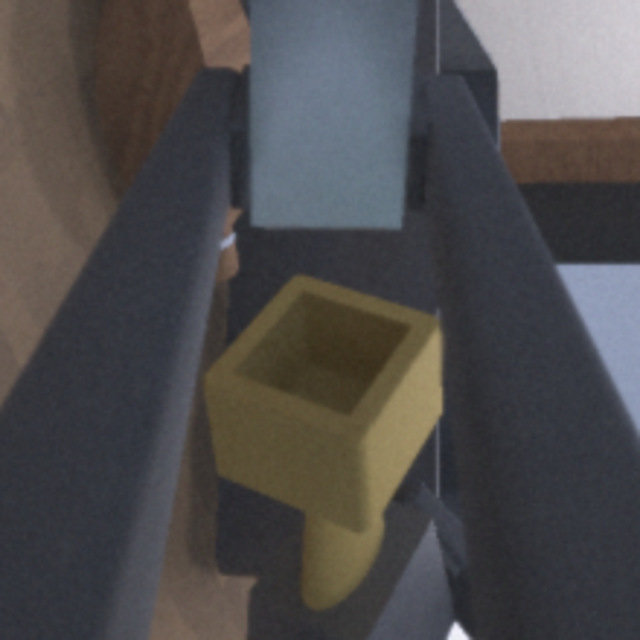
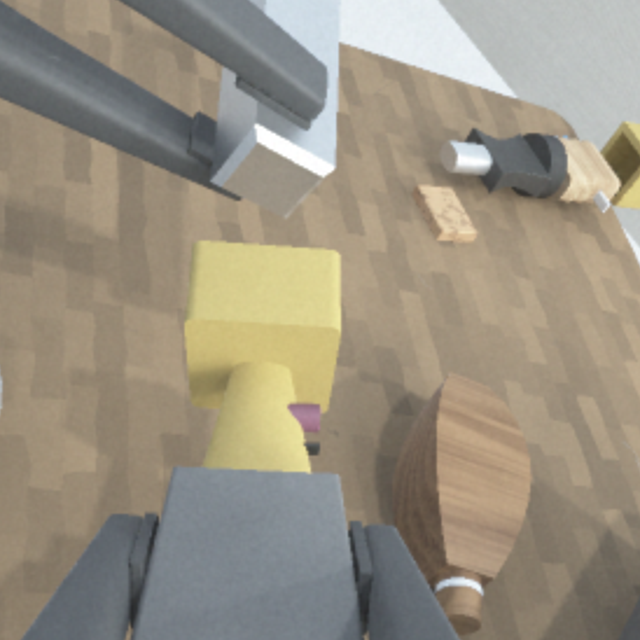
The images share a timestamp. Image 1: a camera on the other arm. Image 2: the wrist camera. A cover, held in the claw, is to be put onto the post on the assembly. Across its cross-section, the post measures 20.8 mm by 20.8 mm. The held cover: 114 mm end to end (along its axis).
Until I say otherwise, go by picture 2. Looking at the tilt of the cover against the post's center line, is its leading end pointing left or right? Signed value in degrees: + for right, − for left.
-1
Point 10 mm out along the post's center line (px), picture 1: x=326, y=246
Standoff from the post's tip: 31.2 mm
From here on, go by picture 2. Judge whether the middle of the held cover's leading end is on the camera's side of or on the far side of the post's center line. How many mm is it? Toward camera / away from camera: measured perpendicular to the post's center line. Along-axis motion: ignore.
Camera's side, 0.1 mm
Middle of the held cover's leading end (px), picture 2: x=264, y=294
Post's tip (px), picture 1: x=327, y=193
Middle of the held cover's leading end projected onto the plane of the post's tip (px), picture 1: x=329, y=192
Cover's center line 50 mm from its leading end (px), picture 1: x=343, y=556
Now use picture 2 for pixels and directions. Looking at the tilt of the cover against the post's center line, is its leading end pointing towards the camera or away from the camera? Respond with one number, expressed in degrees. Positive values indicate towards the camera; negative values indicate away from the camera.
-6
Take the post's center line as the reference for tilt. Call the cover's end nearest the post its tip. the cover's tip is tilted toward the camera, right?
no
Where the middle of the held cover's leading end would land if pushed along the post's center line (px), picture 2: x=272, y=181
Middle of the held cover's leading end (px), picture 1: x=324, y=348
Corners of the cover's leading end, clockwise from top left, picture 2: x=191, y=238, x=341, y=249, x=326, y=342, x=197, y=334
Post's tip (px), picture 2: x=271, y=181
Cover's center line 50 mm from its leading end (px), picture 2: x=255, y=503
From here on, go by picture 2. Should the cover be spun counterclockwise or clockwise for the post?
Clockwise
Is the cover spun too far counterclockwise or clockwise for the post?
Counterclockwise
